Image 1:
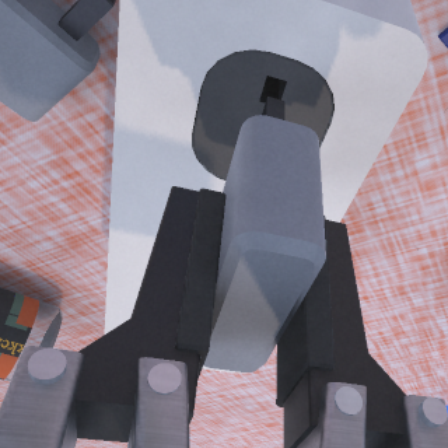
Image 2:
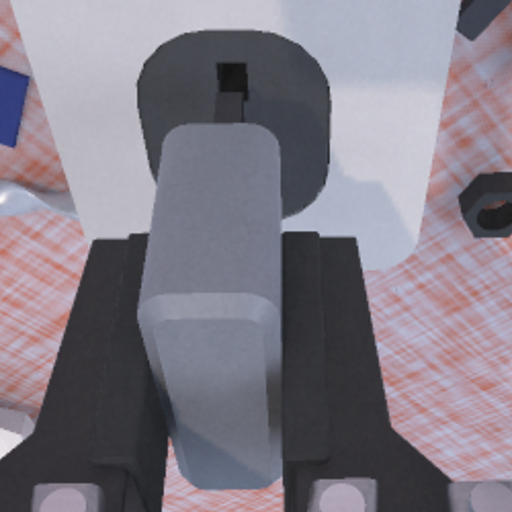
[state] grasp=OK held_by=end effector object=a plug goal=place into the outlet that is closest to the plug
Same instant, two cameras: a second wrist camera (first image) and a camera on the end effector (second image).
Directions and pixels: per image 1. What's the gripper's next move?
It's lined up and straight, so slide it straight in.
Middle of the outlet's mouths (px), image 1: [261, 128]
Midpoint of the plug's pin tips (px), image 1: [260, 146]
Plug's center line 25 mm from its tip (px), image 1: [256, 221]
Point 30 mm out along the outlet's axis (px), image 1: [256, 215]
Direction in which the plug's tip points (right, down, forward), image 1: [-0.02, -0.79, 0.62]
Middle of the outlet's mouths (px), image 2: [237, 138]
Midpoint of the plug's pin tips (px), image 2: [235, 163]
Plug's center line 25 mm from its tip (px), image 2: [229, 273]
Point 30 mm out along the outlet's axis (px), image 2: [230, 263]
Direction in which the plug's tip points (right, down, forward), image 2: [-0.02, -0.79, 0.62]
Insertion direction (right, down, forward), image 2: [-0.02, -0.78, 0.62]
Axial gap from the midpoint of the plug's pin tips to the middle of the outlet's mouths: 0.69 cm
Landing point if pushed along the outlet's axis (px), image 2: [237, 138]
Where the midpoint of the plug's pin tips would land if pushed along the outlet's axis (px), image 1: [260, 128]
